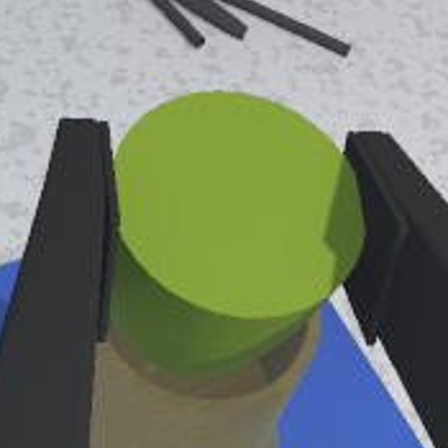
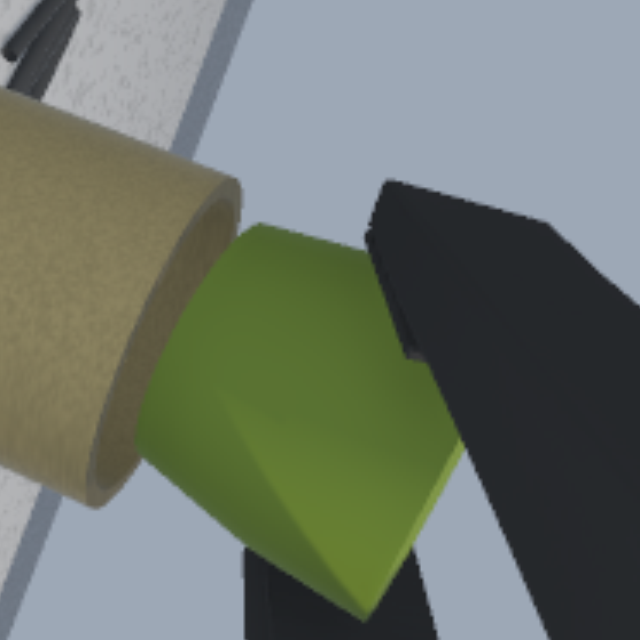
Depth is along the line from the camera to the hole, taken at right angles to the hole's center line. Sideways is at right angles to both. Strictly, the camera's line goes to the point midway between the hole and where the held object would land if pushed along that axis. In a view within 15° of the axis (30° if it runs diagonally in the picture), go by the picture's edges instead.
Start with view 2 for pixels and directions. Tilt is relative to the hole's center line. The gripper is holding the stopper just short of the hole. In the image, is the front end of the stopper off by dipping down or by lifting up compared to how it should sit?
up

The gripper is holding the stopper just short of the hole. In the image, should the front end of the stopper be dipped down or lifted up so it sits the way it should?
down

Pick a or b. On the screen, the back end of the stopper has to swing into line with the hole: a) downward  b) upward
b

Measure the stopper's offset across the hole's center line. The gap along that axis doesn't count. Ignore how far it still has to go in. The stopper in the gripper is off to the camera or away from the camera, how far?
To the camera, 1.8 mm.

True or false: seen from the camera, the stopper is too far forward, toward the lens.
True

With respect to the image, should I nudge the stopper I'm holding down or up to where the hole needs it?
down

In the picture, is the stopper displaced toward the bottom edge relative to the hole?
No

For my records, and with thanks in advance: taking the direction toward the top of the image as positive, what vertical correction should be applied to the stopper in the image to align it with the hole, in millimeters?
-1.9 mm

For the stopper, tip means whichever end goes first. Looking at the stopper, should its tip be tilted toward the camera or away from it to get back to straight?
toward
